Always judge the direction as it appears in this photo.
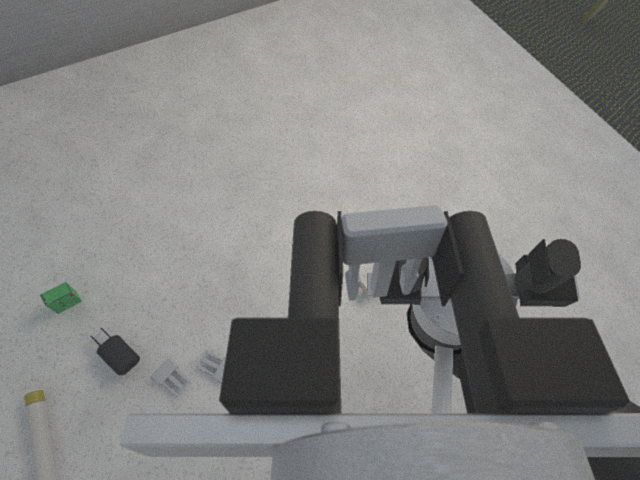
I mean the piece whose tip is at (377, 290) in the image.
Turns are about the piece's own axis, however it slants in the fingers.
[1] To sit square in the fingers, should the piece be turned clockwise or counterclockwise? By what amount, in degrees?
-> 7° clockwise

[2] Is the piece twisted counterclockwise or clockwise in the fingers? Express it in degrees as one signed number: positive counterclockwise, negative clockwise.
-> 7
